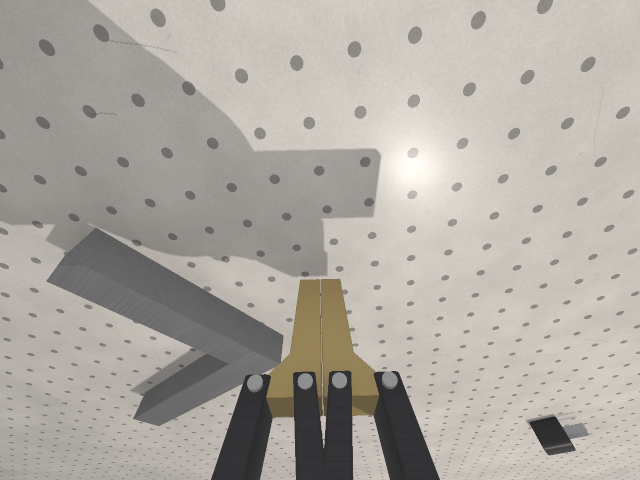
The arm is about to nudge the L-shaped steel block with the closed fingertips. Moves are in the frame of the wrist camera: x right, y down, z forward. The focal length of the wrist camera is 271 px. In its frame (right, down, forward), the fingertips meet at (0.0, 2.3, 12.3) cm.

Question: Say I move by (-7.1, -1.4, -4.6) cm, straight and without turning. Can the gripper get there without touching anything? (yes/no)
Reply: yes
